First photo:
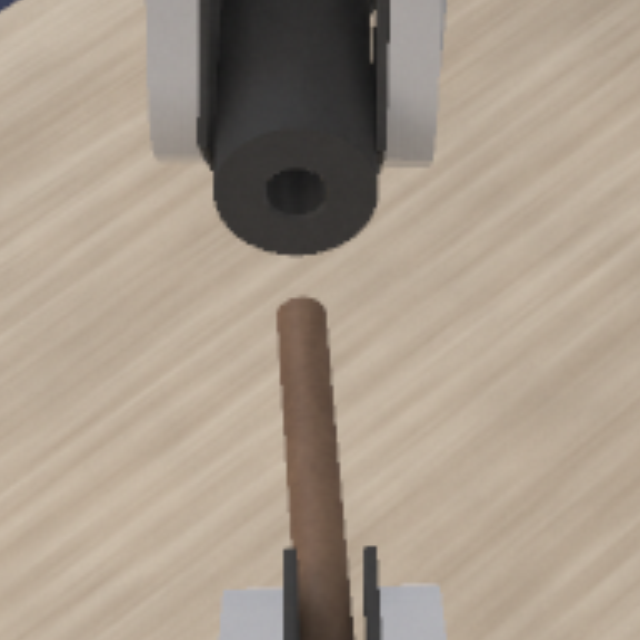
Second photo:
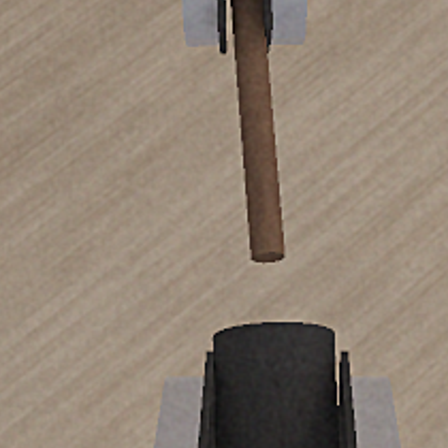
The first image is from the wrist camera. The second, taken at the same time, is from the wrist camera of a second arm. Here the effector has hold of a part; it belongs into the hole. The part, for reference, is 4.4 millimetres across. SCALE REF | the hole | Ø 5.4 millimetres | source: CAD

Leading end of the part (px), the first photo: (301, 314)
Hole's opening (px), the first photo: (296, 194)
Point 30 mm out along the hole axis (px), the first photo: (298, 456)
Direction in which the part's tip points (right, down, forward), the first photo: [-0.06, -0.84, 0.54]
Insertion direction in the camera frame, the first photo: [-0.01, -0.83, 0.56]
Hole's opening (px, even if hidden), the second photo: (273, 335)
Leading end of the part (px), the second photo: (268, 257)
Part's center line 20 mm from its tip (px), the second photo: (256, 111)
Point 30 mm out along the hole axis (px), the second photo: (266, 104)
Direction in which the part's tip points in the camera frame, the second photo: [0.08, 0.98, -0.21]
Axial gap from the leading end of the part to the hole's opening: 11 mm
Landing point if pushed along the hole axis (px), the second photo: (270, 342)
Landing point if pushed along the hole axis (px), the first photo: (300, 226)
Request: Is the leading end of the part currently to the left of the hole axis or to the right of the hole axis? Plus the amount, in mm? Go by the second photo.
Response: 0 mm
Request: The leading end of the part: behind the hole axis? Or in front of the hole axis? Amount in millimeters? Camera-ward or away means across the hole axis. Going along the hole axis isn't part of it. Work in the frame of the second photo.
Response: 4 mm behind
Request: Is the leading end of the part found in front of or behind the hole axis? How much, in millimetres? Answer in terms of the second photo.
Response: 4 mm behind
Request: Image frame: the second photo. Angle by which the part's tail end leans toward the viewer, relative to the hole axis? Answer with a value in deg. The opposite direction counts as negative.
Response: -1
